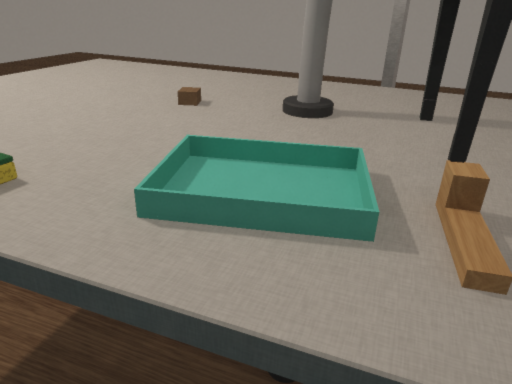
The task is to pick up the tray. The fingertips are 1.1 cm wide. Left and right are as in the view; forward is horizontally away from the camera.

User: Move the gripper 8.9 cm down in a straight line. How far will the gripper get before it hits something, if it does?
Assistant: About 8.3 cm
